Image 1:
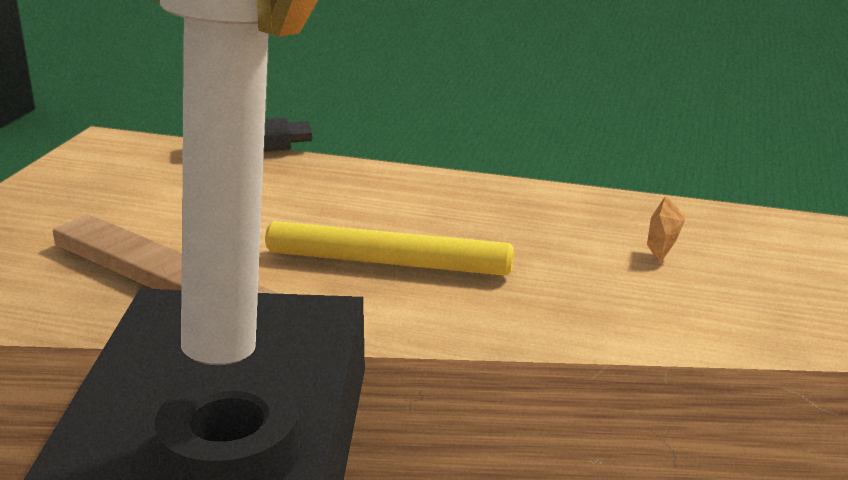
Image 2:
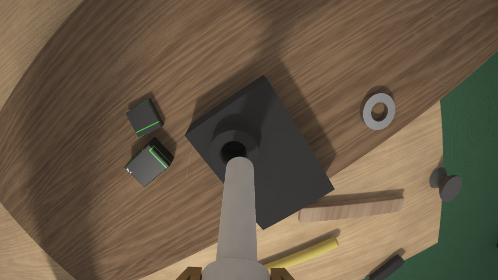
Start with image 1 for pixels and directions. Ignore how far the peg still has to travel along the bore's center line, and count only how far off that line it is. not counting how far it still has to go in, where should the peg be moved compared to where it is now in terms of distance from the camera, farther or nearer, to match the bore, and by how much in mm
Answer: nearer, 4.1 mm
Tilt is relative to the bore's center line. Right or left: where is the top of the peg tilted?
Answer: right
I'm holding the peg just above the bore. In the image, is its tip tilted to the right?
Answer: No
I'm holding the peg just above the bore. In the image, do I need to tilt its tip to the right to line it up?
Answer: Yes
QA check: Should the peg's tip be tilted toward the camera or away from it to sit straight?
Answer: The tip should be tilted 2.6° away from the camera.
